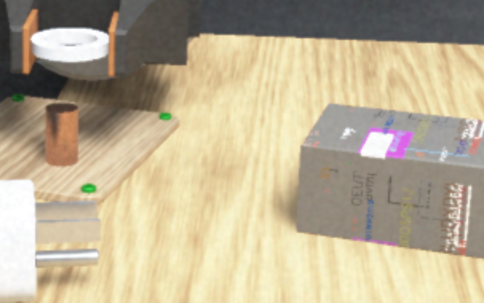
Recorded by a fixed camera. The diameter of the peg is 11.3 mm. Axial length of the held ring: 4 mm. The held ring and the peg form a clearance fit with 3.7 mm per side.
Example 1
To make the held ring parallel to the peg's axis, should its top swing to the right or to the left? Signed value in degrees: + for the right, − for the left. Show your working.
Lower end at [70, 50]
10 mm back along its center line: [70, 22]
If it were straight, that would be at [70, 22]
The difference has a component of 0.0 px to the left
At about 2.94 px/mm, that's 0.0 / 2.94 = 0.0 mm
Its top leans asin(0.0 / 10) = 0° that way
Answer: 0

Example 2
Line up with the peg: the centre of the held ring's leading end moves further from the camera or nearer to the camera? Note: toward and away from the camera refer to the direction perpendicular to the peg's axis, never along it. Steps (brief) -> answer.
Lower end at [70, 50], peg at [61, 107]
Gap along the axis ≈ 18.9 mm
Pushed straight on, it lands at [71, 103]
Its miss has a component of 4.2 px further from the camera
Scale that way ≈ 0.91 px/mm
Offset = 4.2 / 0.91 = 4.6 mm
Answer: nearer

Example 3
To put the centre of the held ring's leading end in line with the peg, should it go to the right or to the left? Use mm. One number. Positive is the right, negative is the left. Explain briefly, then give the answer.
Lower end at [70, 50], peg at [61, 107]
Gap along the axis ≈ 18.9 mm
Pushed straight on, it lands at [71, 103]
Its miss has a component of 9.6 px to the right
Scale that way ≈ 2.9 px/mm
Offset = 9.6 / 2.9 = 3.3 mm
Answer: -3.3

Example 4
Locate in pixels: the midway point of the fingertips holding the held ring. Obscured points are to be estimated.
[68, 52]

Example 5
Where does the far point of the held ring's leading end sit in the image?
[70, 40]

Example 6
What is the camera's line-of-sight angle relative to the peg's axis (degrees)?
72

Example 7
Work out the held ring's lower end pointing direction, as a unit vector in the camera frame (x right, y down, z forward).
[-0.02, 0.95, 0.30]

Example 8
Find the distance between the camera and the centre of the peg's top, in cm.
45.7 cm

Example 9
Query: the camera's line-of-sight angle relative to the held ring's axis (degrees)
74
